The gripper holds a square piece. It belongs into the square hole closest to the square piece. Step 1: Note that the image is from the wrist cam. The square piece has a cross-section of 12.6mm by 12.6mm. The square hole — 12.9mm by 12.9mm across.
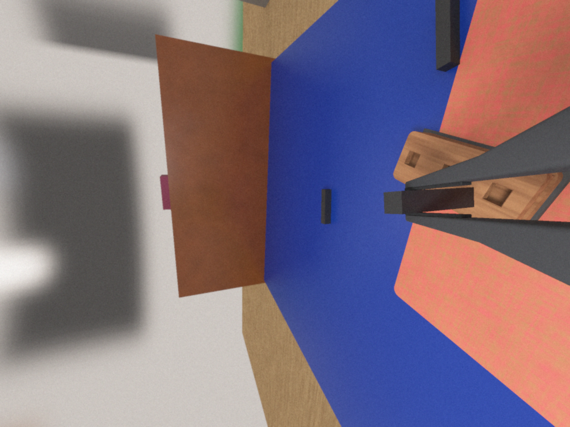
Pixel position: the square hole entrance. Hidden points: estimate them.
[496, 194]
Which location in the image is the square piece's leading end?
[463, 197]
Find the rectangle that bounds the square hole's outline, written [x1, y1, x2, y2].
[481, 182, 511, 206]
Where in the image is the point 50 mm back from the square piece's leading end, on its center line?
[406, 201]
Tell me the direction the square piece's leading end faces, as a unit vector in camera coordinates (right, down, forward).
[0.93, -0.07, 0.36]
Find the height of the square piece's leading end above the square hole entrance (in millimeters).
34.8 mm
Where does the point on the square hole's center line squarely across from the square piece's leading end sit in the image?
[464, 195]
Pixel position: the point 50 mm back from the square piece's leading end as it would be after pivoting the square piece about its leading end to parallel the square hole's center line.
[407, 200]
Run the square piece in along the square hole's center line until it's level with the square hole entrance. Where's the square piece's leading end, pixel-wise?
[494, 196]
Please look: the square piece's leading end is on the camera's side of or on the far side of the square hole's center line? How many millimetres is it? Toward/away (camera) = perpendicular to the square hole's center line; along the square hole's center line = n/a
Far side, 0.8 mm
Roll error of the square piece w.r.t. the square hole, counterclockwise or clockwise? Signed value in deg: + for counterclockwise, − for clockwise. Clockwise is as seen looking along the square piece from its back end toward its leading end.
+30
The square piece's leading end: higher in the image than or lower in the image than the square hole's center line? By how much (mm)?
Lower, 1.0 mm
